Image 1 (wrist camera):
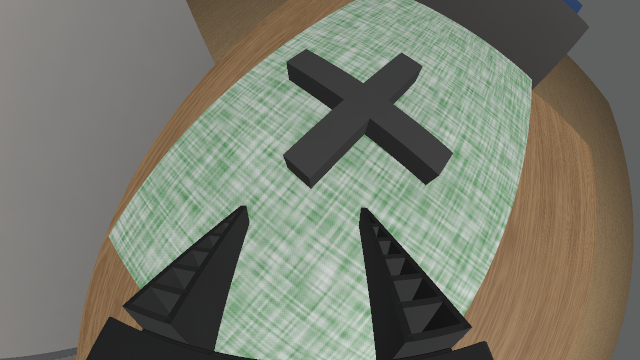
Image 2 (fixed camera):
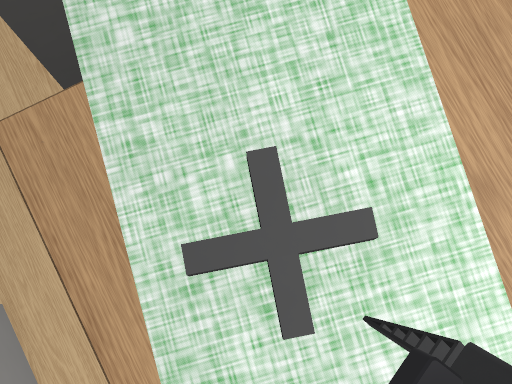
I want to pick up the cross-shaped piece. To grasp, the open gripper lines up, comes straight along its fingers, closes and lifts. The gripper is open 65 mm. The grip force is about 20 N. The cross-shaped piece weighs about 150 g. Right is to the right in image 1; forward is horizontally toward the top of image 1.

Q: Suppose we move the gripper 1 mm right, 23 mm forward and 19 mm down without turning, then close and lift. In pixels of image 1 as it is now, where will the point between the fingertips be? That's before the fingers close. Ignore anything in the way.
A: (306, 187)

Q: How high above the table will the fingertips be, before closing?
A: 13 mm

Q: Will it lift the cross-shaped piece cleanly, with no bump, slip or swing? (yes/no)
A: no

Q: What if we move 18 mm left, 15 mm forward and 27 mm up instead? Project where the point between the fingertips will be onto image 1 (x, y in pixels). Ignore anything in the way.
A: (262, 176)

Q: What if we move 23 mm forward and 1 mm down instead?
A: (303, 179)

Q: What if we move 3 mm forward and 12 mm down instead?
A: (304, 215)

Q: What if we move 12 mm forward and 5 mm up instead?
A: (302, 193)

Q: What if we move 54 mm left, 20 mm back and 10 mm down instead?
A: (219, 247)

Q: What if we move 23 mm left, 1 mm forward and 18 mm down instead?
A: (269, 219)

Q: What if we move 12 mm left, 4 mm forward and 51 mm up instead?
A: (260, 181)
